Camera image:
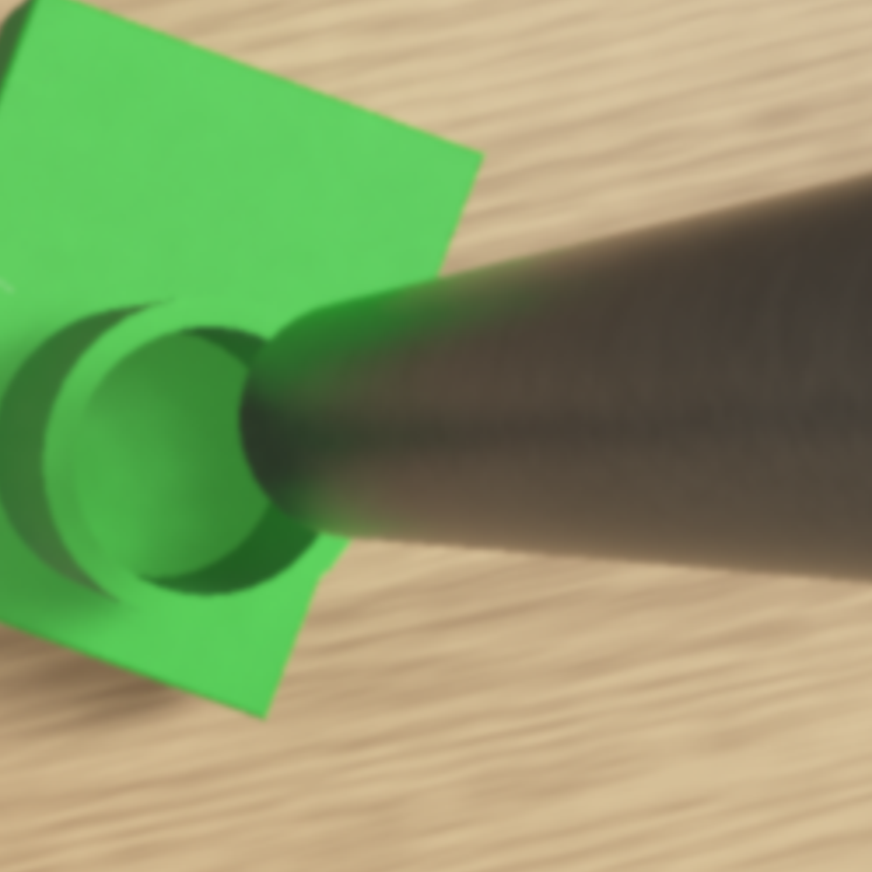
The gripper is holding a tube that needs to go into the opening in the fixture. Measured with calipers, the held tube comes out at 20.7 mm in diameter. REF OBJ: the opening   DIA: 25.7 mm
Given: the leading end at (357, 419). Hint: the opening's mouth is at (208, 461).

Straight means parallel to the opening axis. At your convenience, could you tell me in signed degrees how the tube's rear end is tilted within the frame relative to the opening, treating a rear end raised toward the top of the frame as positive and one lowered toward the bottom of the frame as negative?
+2.8°
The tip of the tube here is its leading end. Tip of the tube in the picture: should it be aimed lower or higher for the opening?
higher
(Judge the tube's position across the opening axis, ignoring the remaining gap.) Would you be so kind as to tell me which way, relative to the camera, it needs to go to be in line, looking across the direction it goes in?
Toward the camera
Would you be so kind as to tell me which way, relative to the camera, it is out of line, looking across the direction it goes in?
Away from the camera
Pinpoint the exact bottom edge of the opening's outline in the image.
(193, 595)
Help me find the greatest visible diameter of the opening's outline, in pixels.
273 px
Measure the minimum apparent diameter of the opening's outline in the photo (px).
267 px
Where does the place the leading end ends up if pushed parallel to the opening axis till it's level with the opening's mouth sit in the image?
(294, 416)
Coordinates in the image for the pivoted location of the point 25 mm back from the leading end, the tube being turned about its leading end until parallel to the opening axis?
(481, 426)
